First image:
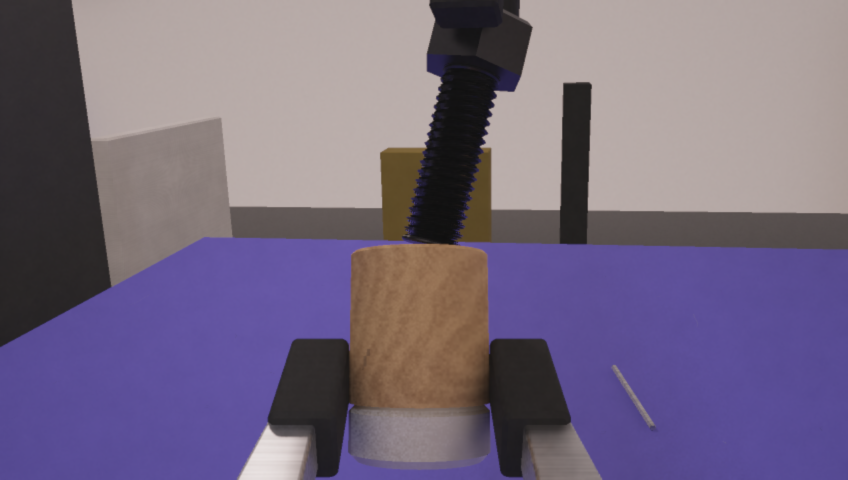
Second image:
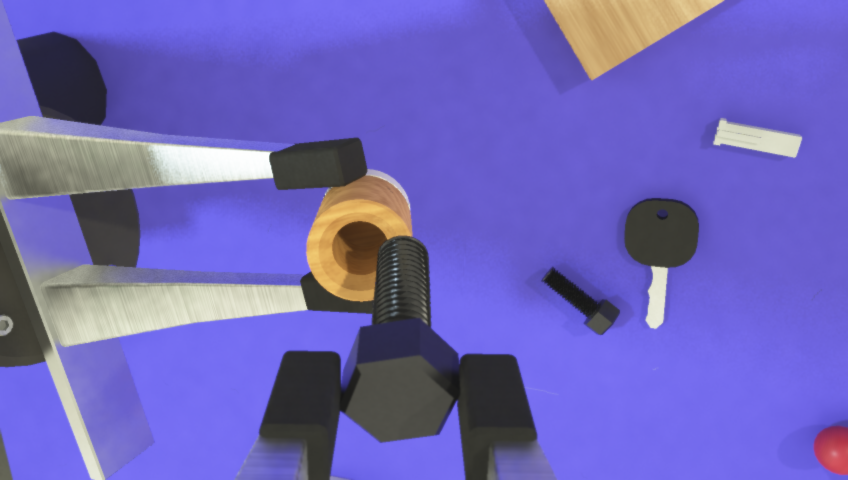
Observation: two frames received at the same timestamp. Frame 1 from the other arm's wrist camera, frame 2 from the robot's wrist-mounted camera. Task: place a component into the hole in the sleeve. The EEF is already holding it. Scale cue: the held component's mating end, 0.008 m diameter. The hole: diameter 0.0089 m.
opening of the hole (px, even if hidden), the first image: (419, 252)
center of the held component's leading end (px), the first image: (429, 246)
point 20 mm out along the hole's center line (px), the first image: (419, 94)
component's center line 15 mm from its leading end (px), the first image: (456, 136)
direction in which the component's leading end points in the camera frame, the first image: [-0.24, 0.97, -0.08]
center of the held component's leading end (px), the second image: (403, 256)
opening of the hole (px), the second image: (359, 252)
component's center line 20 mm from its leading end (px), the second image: (400, 342)
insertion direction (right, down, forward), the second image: [-0.03, -0.29, 0.96]
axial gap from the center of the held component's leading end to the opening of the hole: 0.17 cm
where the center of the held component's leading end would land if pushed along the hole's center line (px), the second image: (403, 252)
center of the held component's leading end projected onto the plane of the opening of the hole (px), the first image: (429, 259)
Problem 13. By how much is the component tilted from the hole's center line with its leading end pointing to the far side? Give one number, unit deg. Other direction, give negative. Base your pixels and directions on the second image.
-14
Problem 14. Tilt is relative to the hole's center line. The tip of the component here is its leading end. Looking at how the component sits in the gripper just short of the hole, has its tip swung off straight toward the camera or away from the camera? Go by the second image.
Its tip has swung 14° toward the camera.
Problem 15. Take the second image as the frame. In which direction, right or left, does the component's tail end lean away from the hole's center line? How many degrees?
1° left
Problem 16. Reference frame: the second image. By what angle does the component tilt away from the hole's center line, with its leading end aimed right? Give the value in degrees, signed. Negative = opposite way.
1
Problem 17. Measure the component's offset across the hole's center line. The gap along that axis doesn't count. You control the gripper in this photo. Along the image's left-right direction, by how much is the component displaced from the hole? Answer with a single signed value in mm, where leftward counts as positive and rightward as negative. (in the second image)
-6.6 mm
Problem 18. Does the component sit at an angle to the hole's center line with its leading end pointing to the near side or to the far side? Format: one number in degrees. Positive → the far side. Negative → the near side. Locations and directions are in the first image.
4
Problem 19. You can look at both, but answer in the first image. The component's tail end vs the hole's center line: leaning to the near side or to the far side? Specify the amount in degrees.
4° to the near side
